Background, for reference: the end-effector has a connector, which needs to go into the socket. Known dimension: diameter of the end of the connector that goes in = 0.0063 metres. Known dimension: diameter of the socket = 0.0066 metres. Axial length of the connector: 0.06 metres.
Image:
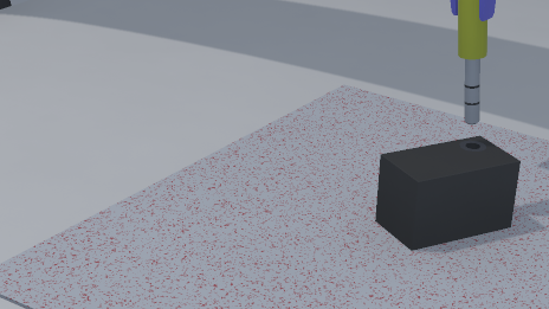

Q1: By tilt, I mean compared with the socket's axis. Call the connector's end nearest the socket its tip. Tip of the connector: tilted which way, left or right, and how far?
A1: 6° to the right
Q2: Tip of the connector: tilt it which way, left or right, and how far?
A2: 6° to the left
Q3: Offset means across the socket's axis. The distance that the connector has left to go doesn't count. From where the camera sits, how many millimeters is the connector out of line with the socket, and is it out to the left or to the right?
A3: 1.6 mm, to the left
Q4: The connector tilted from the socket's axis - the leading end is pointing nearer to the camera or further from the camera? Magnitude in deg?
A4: further, 1 deg
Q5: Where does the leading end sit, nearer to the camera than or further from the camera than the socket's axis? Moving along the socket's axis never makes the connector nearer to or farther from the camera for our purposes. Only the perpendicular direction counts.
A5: further
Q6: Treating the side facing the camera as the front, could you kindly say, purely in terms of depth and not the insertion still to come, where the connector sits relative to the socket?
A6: Behind it
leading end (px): [471, 122]
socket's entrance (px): [472, 146]
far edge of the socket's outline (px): [473, 143]
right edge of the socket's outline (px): [480, 146]
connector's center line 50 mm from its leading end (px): [472, 6]
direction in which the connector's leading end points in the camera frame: [0.05, 0.86, 0.51]
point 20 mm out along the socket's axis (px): [478, 101]
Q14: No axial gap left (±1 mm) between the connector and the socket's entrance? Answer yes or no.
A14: no
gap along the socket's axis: 0.94 cm
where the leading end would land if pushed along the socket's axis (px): [469, 143]
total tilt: 6 deg
